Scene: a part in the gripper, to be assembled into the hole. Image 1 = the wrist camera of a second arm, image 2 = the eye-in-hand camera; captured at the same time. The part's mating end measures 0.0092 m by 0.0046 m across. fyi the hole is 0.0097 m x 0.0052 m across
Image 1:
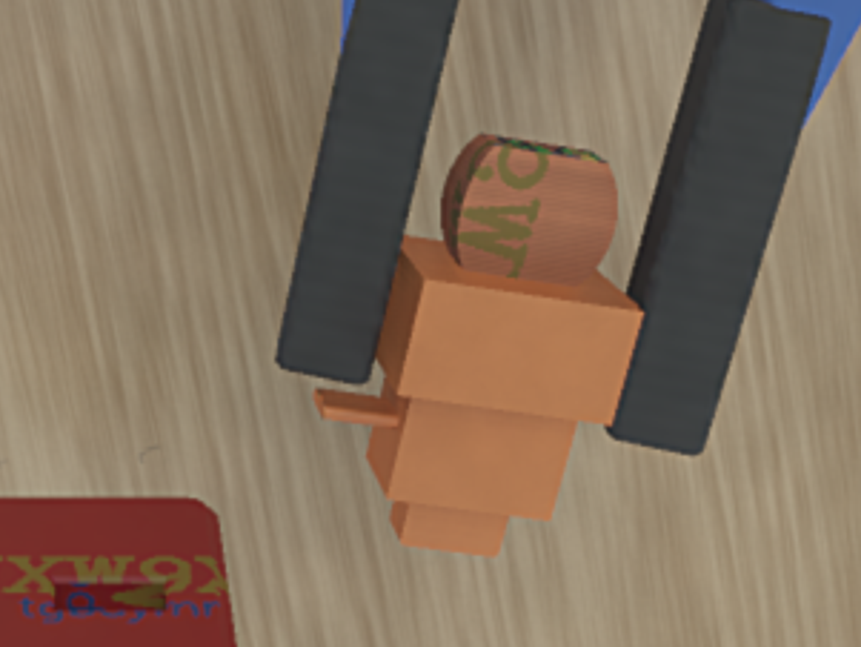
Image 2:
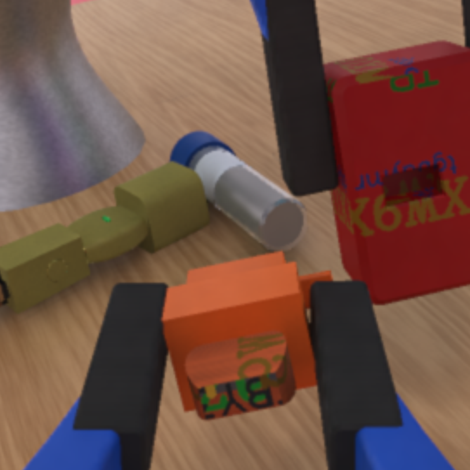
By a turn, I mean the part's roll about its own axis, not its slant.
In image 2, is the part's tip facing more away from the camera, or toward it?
away
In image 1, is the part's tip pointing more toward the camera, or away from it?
away
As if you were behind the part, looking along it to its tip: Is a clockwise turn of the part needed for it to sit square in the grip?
yes
